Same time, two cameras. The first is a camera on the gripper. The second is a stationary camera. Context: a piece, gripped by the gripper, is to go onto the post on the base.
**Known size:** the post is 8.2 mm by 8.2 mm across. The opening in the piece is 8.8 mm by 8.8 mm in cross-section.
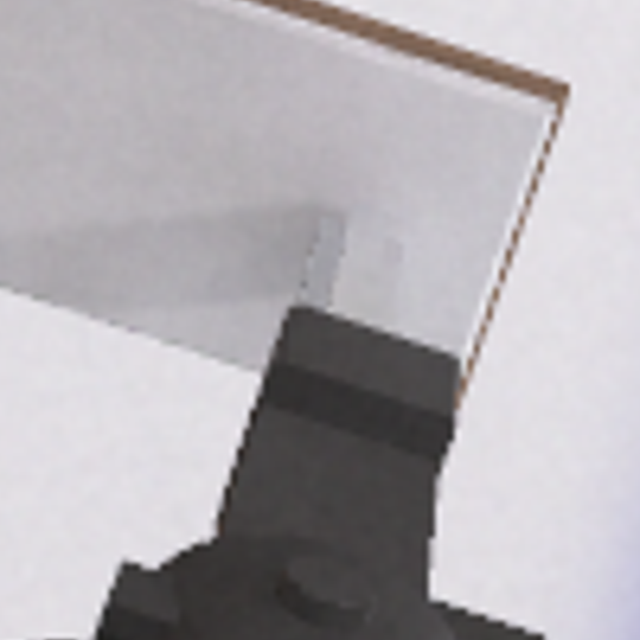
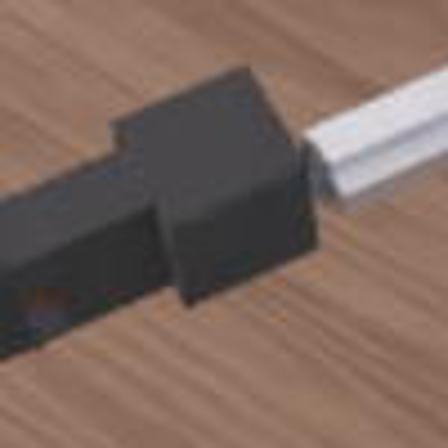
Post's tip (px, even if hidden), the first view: [315, 431]
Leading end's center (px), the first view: [348, 412]
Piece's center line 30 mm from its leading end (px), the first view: [314, 575]
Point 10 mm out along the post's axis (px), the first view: [303, 481]
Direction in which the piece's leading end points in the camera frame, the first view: [-0.02, -0.09, 1.00]
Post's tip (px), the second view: [306, 183]
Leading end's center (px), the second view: [283, 155]
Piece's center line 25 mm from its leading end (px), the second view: [33, 267]
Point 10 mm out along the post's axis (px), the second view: [208, 227]
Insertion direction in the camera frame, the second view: [0.88, -0.38, 0.28]
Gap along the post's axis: 1 mm
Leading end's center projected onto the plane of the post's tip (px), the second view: [292, 151]
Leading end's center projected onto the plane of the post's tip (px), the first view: [348, 408]
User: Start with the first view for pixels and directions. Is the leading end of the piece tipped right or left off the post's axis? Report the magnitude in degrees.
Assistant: 0°
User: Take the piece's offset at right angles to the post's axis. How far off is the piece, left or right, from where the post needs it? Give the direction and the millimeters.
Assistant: 2 mm right
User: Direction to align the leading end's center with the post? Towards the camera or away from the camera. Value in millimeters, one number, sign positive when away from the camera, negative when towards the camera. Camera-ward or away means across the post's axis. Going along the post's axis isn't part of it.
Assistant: 2
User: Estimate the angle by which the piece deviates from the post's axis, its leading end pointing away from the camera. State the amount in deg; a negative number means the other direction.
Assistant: 0
